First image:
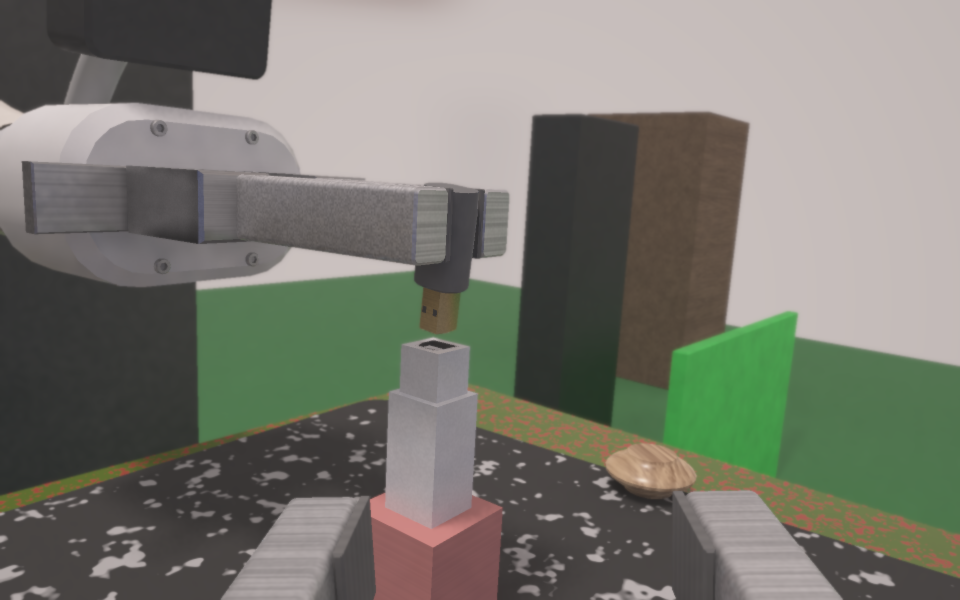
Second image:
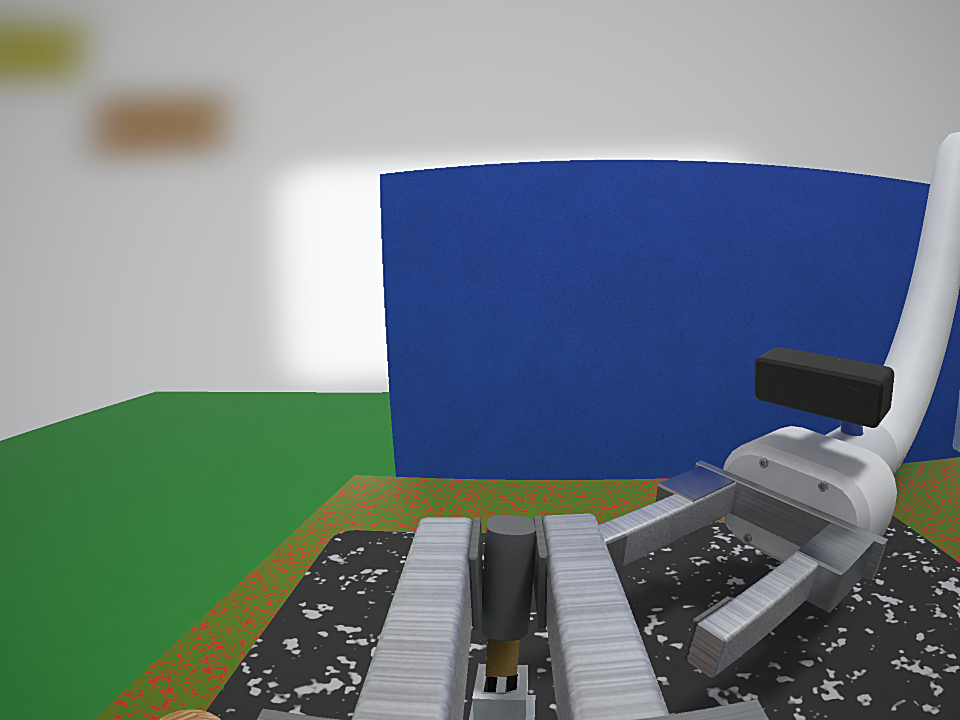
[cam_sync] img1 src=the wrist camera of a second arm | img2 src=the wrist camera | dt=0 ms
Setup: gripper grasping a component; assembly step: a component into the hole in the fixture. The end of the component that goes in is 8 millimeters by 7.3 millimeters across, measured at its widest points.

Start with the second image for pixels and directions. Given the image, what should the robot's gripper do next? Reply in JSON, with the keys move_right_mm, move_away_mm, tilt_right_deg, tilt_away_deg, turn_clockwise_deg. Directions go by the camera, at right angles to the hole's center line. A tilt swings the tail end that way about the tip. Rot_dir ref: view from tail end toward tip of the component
{"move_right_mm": 0.0, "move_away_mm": 0.2, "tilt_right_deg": -5, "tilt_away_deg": -8, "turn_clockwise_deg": 4}
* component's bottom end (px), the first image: (436, 328)
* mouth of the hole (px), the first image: (435, 345)
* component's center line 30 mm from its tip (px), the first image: (448, 217)
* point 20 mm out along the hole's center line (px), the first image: (439, 270)
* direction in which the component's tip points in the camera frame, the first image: [-0.12, 0.94, 0.31]
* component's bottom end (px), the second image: (501, 668)
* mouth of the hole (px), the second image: (501, 681)
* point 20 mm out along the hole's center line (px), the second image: (499, 618)
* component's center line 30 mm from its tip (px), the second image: (509, 556)
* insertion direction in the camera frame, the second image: [0.04, 0.99, 0.16]
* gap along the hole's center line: 4.6 mm
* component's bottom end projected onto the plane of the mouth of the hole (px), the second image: (501, 681)
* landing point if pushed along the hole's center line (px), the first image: (435, 345)

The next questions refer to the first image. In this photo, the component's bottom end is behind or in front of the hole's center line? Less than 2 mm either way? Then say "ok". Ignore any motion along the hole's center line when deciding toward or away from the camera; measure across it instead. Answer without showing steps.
ok

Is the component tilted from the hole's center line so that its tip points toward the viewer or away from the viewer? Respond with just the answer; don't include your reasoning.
away

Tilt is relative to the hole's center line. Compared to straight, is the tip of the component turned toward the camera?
No
